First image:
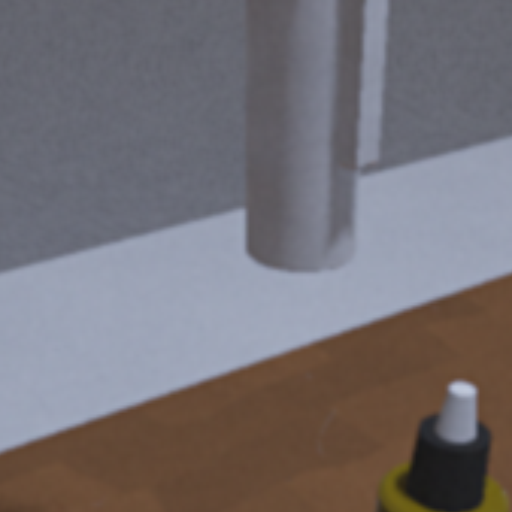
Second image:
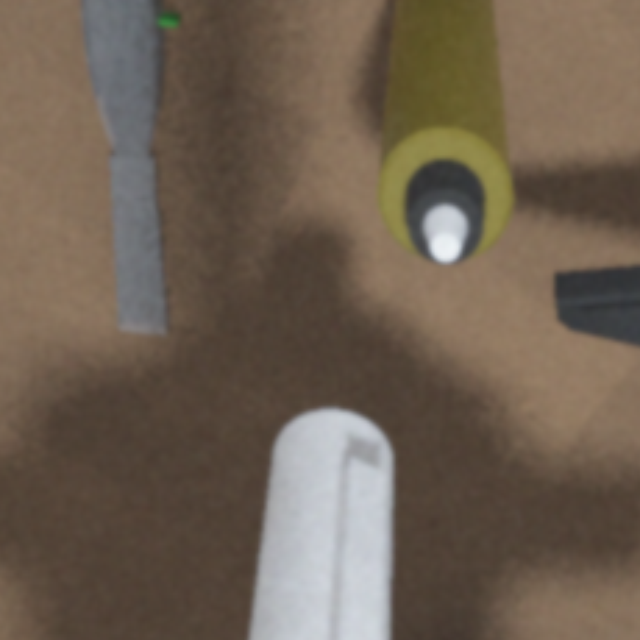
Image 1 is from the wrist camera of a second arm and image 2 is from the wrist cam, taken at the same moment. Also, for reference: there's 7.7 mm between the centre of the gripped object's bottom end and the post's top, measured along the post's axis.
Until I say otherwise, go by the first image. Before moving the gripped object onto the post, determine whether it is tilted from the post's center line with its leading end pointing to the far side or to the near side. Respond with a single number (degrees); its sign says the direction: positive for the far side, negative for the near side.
0.7
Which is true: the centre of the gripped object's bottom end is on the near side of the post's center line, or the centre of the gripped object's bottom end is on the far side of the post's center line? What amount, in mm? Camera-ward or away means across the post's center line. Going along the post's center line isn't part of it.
Far side, 12.3 mm
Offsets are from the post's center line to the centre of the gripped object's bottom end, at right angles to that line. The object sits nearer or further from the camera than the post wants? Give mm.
Further, 12.3 mm.
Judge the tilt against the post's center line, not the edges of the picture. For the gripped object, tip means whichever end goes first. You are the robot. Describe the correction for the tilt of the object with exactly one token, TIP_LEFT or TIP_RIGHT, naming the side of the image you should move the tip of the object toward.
TIP_LEFT
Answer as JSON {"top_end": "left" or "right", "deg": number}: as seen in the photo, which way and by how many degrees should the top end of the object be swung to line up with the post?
{"top_end": "right", "deg": 3.3}
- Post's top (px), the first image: (462,389)
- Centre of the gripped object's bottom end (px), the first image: (300,251)
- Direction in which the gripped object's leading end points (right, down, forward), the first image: [-0.04, 0.86, 0.50]
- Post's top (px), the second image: (445,247)
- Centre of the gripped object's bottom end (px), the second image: (333,460)
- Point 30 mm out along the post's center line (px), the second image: (445,392)
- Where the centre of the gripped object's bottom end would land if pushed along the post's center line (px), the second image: (337,423)
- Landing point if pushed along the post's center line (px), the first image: (294,315)
